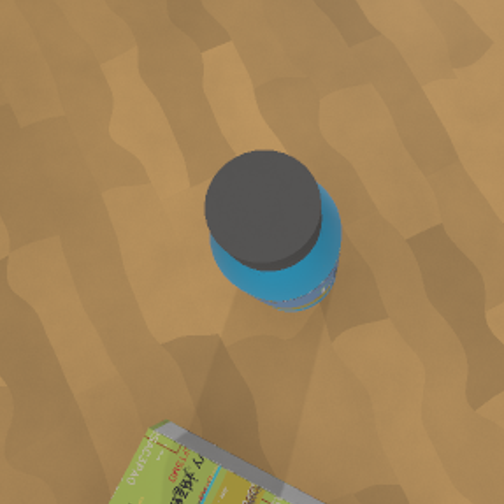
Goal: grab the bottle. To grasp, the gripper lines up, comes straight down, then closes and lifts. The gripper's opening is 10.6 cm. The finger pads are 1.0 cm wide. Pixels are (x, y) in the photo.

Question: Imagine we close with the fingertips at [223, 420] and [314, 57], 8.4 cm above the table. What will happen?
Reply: It's held firmly, and lifts cleanly.
